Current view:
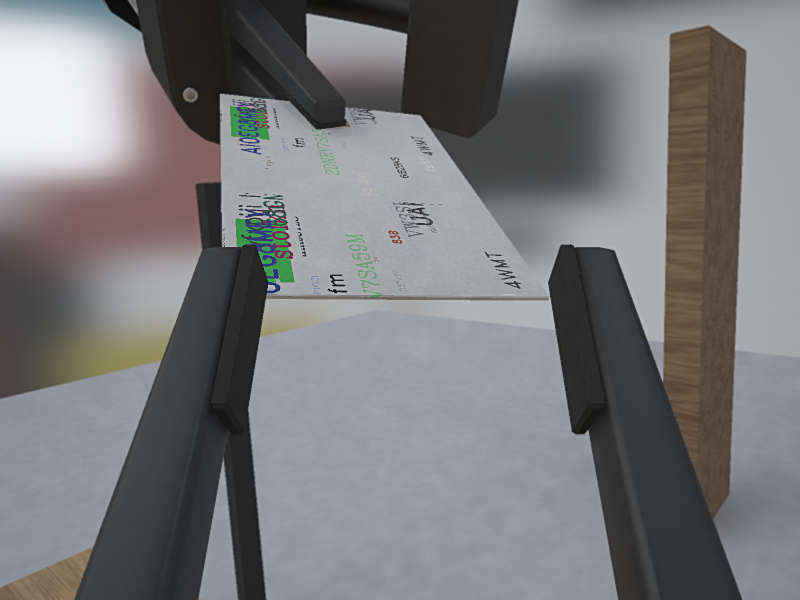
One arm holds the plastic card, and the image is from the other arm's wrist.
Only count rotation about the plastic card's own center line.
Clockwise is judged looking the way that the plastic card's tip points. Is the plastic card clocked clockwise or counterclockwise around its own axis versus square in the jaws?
Counterclockwise

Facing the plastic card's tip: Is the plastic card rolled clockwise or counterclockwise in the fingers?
Clockwise

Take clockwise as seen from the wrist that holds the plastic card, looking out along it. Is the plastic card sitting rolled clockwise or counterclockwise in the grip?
Counterclockwise
